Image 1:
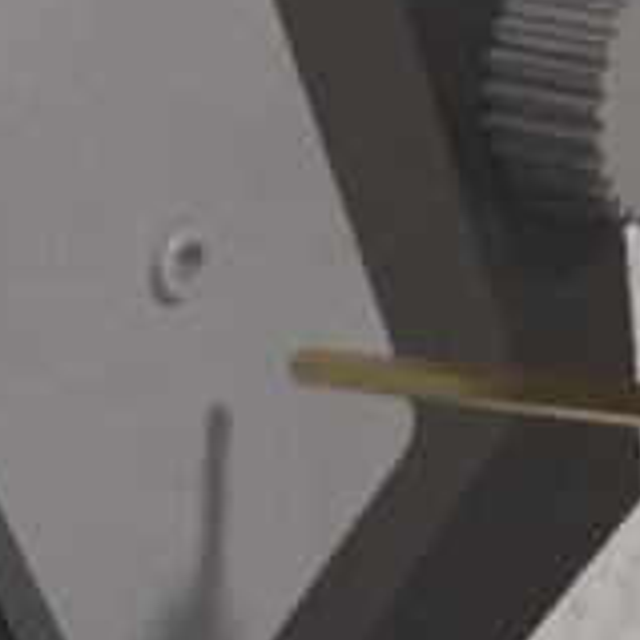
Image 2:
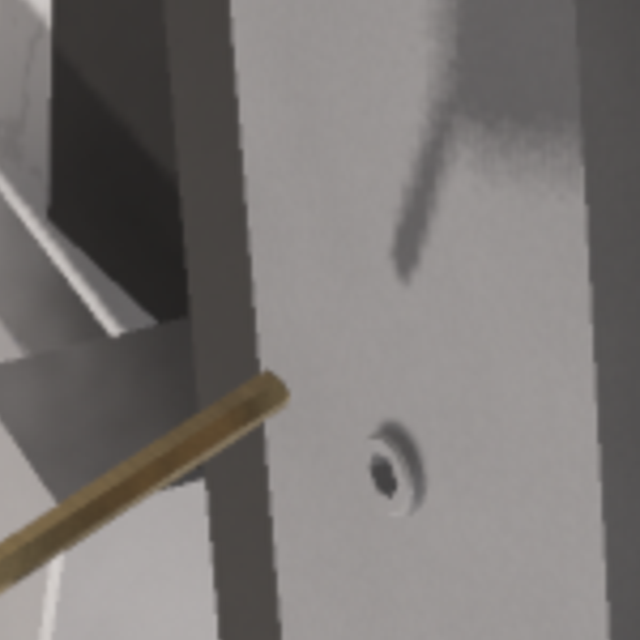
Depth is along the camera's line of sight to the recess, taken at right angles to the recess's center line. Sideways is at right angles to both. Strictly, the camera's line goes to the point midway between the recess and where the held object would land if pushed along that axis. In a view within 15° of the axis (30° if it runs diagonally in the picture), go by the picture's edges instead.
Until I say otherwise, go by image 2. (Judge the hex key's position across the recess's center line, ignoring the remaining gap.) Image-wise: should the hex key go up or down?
Down
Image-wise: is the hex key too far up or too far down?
Too far up
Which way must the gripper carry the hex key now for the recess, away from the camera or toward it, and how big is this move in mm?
Away from the camera, 4.7 mm.
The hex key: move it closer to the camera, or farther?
Farther
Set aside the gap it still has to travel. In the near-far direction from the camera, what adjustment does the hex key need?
Move it farther from the camera.
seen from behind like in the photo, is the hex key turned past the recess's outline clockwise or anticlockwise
clockwise
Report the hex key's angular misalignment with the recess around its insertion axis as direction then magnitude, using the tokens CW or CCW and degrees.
CW 11
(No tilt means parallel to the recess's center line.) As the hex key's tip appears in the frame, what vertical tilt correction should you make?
Tip tilted down
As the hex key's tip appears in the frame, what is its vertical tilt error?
Tip tilted up
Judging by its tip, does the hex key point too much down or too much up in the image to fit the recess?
up
